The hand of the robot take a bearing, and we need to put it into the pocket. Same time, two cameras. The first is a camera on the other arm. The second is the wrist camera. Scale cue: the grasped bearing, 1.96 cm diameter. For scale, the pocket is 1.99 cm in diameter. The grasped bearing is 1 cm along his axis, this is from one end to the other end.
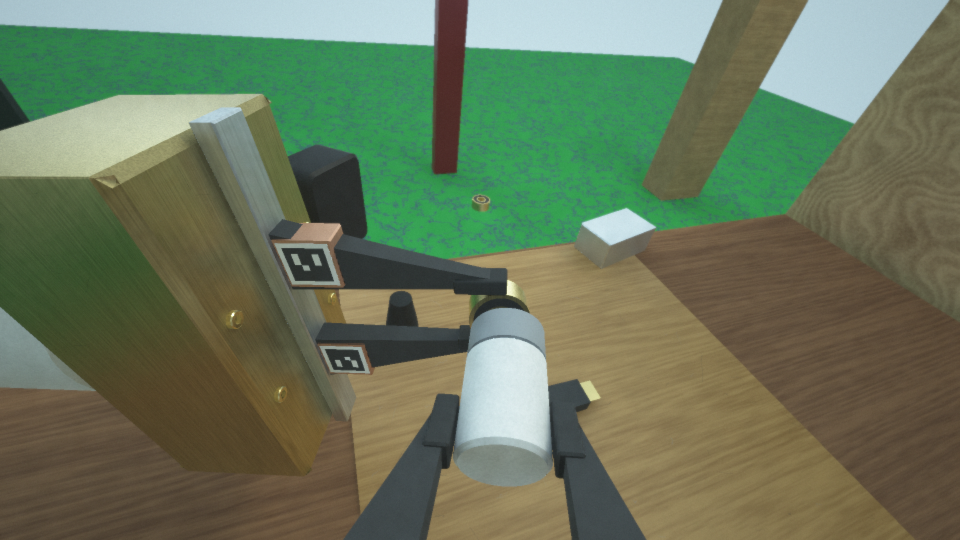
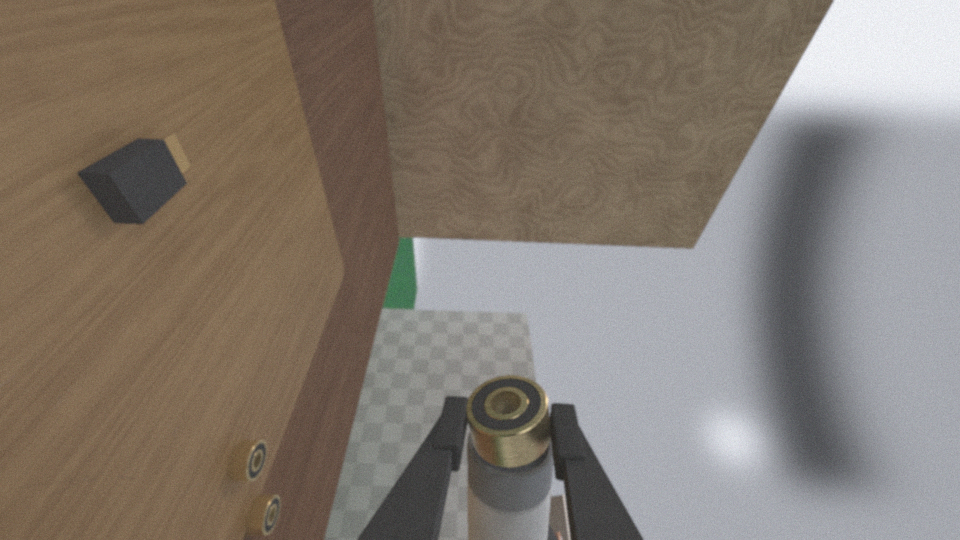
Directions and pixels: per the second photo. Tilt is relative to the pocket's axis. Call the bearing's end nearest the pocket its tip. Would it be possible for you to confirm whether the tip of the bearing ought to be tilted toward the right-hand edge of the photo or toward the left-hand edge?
It ought to be tilted toward the left-hand edge.

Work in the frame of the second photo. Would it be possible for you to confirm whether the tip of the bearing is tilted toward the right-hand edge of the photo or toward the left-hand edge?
It is tilted toward the right-hand edge.

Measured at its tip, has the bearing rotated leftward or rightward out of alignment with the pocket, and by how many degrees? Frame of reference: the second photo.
Rightward, 10°

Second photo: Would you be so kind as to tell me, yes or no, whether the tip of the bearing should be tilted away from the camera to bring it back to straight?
No

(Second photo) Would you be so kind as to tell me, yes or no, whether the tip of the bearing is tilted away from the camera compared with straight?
Yes

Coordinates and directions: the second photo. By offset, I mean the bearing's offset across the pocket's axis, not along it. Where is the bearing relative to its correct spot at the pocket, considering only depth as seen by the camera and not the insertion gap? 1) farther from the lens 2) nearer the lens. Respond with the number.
2

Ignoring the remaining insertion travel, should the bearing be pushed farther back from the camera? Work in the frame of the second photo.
Yes.
